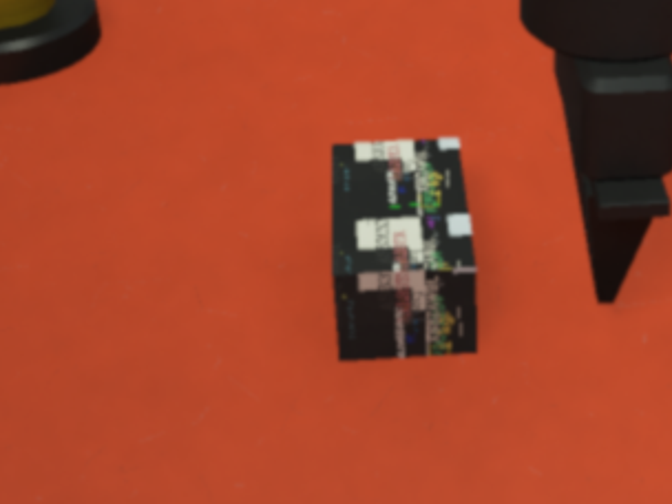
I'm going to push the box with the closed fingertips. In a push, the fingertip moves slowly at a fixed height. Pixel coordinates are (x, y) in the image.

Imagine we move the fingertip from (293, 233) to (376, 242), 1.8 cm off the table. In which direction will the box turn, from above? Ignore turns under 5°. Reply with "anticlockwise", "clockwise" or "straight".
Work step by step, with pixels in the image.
In the image, it goes mostly right.
The center of mass is at (401, 244).
The push's line passes through the center of mass.
Pushing right, through the center of mass, slides it with almost no turn.
Answer: straight
